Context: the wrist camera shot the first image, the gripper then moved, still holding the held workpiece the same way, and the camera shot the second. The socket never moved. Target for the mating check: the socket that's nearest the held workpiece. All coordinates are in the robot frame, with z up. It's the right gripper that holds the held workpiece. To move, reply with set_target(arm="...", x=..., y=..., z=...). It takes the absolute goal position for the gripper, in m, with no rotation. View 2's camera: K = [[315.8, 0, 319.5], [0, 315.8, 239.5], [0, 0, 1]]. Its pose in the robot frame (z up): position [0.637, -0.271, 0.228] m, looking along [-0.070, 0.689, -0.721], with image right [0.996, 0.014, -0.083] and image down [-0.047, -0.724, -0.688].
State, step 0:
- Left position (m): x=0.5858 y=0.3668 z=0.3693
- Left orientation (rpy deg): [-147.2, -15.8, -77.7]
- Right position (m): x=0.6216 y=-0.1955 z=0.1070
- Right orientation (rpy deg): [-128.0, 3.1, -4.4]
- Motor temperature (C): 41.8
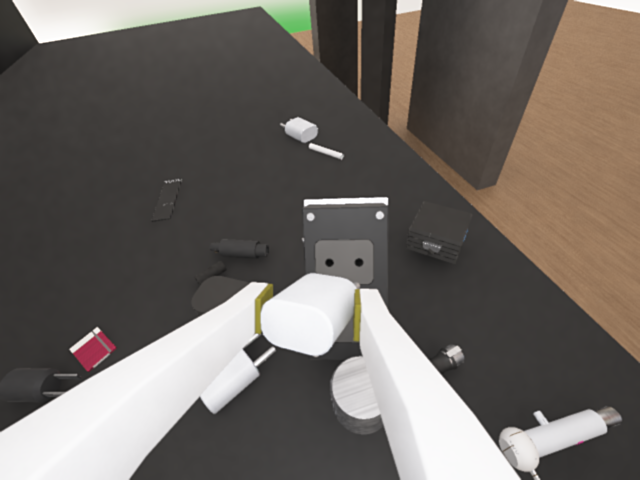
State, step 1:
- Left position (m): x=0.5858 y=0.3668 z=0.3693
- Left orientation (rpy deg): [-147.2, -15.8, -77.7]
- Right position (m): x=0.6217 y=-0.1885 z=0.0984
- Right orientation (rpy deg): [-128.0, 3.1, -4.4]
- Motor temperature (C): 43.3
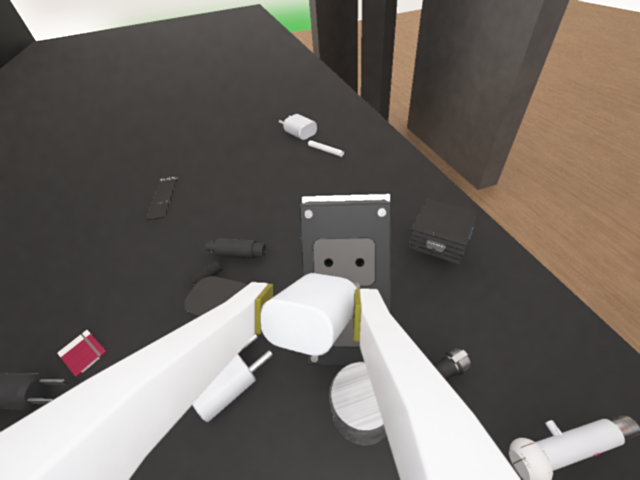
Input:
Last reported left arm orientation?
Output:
[-147.2, -15.8, -77.7]
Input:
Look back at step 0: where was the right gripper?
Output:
x=0.6216 y=-0.1955 z=0.1070
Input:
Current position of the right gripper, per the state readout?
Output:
x=0.6217 y=-0.1885 z=0.0984
